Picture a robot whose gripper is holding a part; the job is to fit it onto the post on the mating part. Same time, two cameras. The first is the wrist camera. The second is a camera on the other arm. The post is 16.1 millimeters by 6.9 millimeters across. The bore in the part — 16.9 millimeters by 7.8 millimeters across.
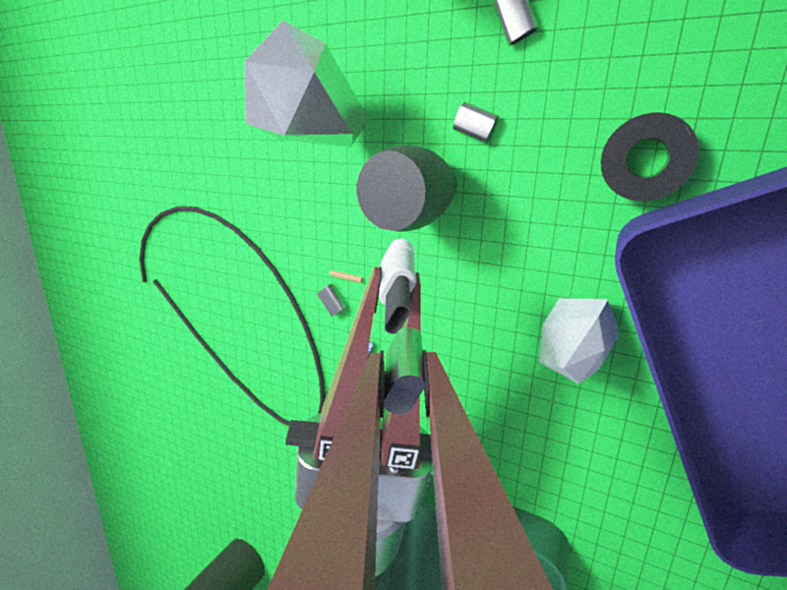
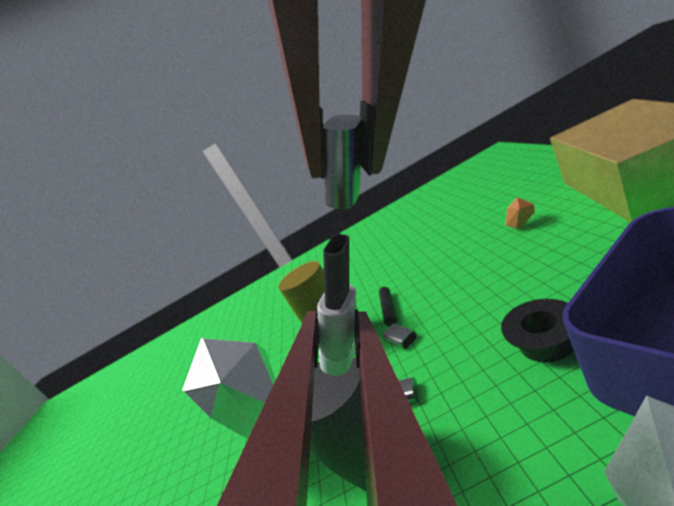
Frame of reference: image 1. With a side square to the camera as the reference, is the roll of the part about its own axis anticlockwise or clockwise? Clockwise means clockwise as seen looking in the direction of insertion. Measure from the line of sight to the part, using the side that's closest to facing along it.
Clockwise
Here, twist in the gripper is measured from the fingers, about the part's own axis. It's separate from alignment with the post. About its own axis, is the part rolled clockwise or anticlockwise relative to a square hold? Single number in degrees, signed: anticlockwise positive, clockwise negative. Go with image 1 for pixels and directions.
-24
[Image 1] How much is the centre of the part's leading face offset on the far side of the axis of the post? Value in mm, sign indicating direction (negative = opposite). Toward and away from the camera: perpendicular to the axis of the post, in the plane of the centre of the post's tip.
0
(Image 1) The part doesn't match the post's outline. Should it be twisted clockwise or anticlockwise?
clockwise
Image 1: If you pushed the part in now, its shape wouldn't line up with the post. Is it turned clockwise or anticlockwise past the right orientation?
It's turned anticlockwise past it.
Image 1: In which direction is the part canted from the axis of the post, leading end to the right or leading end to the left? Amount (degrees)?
0°
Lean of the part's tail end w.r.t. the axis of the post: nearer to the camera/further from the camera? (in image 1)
Further
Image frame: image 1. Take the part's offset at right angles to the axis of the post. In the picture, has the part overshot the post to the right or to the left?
It has overshot to the right.
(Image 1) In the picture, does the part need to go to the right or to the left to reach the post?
It needs to go to the left.
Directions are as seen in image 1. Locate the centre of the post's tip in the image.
(397, 319)
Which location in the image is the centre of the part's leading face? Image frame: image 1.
(403, 346)
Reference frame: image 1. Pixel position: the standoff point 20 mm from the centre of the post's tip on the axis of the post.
(397, 350)
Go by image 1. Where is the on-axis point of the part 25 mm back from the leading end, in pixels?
(403, 395)
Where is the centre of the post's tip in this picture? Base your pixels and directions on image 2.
(336, 243)
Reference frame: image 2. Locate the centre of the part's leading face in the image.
(343, 197)
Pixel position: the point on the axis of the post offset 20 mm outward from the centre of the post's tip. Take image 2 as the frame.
(335, 192)
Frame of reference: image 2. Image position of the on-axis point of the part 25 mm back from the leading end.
(342, 122)
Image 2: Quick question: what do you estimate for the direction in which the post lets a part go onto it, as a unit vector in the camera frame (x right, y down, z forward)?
[0.01, 0.86, 0.52]
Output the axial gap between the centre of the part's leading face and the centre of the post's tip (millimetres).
18 mm
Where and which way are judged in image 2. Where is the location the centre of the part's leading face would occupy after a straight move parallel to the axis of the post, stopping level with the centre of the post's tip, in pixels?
(343, 242)
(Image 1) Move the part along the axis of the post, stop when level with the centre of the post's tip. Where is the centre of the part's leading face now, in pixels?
(403, 319)
